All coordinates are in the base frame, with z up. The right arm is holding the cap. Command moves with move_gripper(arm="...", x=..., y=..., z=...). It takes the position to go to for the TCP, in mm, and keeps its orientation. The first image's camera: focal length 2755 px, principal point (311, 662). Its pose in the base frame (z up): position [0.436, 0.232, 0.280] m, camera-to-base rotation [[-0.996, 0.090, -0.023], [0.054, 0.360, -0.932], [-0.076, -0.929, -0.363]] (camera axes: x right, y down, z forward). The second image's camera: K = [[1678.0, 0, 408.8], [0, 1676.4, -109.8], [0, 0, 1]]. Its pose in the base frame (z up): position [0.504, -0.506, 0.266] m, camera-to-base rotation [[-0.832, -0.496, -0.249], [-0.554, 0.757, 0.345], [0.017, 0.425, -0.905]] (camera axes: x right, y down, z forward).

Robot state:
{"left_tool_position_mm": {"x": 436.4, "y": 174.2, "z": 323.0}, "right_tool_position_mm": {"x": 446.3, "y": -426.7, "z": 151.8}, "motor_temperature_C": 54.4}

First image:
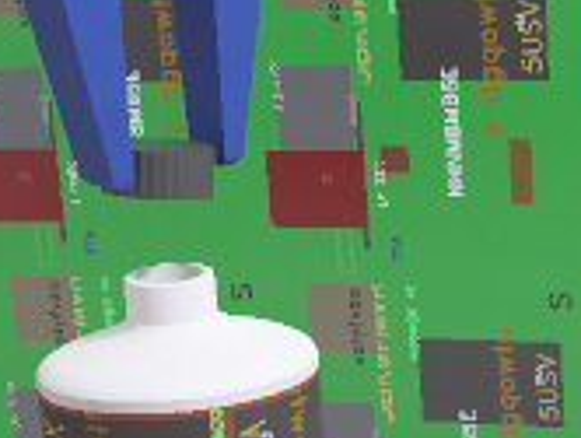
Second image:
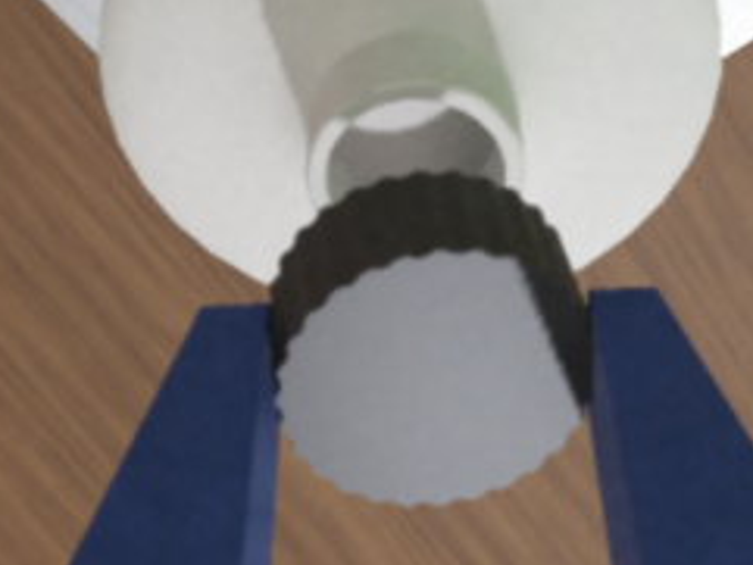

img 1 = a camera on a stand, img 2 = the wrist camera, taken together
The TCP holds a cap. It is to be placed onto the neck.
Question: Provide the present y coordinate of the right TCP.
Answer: -426.7 mm
